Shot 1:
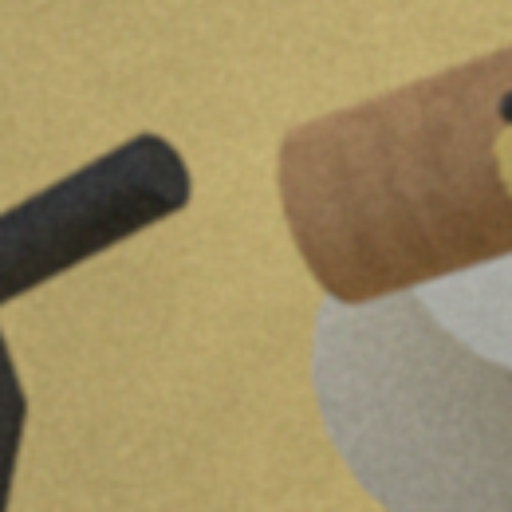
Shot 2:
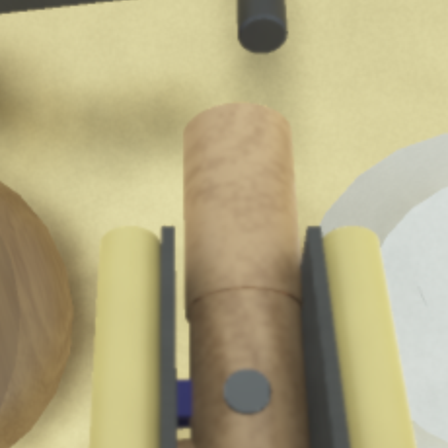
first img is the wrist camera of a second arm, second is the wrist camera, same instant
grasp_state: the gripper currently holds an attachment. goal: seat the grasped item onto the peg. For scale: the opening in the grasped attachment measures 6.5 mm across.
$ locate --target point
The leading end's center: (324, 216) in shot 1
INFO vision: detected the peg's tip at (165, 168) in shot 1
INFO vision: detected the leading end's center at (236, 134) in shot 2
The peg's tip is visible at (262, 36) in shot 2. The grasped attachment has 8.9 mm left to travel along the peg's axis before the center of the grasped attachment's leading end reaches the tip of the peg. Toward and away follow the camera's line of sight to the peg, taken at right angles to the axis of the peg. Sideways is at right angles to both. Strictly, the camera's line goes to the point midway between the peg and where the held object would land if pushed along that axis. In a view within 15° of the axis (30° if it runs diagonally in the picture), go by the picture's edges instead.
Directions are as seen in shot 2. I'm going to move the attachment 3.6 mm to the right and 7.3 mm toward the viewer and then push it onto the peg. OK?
No. Swing the attachment's back end 9 degrees toward the viewer, pivoting on its leading end. Then make that move, and slide it straight on.
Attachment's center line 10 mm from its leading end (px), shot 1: (452, 171)
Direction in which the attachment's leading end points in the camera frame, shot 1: [-0.90, 0.28, 0.33]
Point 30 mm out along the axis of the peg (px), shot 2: (272, 230)
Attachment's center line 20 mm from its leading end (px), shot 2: (242, 280)
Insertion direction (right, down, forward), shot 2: [0.02, -0.82, 0.58]
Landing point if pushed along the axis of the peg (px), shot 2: (235, 84)
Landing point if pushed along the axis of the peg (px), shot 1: (227, 265)

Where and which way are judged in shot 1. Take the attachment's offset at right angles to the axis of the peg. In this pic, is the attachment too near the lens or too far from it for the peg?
Too far
